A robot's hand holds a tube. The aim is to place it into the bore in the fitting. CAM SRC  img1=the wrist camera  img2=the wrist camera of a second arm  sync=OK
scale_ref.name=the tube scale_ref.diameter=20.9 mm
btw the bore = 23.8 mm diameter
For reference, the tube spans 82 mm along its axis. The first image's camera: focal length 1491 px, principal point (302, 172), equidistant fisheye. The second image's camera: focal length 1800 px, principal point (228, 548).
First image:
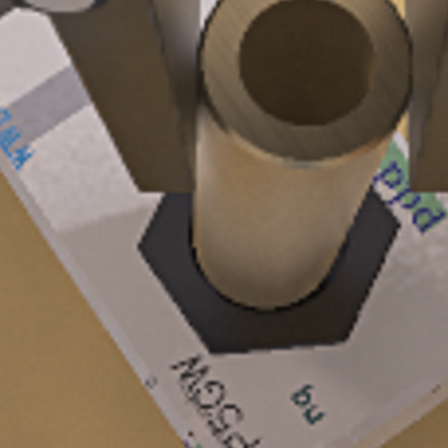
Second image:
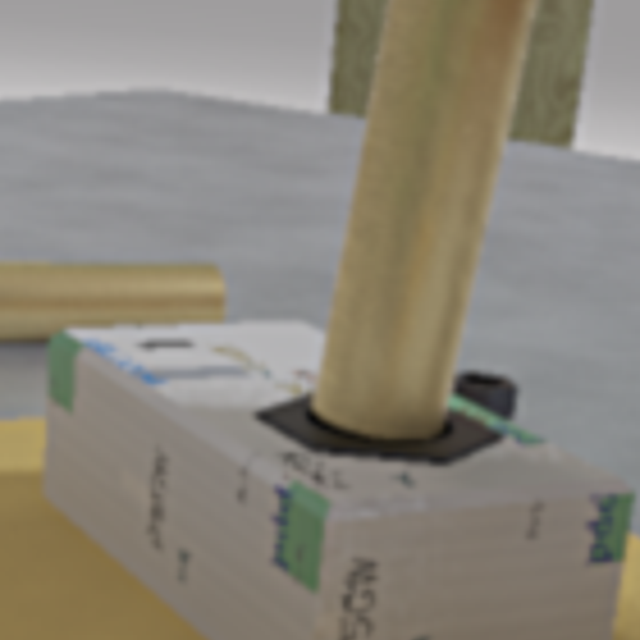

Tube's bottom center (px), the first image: (265, 238)
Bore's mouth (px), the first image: (268, 234)
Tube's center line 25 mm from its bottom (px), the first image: (274, 199)
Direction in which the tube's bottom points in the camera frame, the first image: [-0.07, 0.25, 0.97]
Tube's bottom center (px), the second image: (377, 414)
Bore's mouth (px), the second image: (379, 421)
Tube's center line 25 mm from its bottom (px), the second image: (409, 261)
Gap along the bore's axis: 1 mm
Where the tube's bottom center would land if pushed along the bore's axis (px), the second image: (376, 422)
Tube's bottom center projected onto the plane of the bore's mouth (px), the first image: (265, 240)
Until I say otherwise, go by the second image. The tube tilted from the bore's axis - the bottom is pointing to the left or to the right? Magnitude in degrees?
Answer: 5 degrees left
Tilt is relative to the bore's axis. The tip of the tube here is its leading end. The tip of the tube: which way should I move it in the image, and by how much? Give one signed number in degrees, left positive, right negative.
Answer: -5°
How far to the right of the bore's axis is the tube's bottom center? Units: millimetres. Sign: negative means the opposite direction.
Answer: 0
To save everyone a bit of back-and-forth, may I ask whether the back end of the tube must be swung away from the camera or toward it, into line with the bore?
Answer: Away
